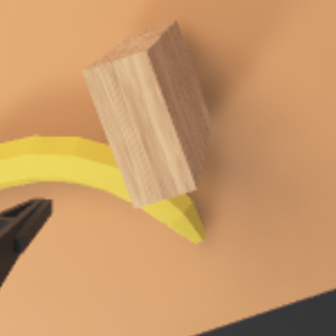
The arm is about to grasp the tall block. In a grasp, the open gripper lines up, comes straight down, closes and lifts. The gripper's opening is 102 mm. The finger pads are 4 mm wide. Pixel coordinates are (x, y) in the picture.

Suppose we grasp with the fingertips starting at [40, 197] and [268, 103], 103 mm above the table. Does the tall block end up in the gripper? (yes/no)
no
